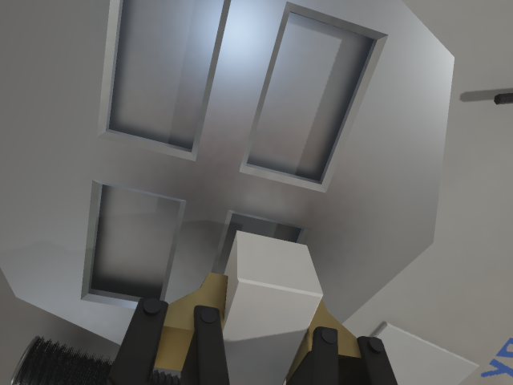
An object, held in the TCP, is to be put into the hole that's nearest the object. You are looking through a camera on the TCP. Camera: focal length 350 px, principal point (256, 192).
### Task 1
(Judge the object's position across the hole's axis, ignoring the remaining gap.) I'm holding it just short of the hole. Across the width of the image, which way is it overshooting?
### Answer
To the right.
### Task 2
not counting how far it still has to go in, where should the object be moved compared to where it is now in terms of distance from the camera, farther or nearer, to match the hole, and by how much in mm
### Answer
farther, 1.0 mm
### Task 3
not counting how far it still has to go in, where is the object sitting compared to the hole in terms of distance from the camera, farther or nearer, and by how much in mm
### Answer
nearer, 1.0 mm
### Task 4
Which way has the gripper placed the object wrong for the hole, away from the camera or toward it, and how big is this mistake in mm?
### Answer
Toward the camera, 1.0 mm.
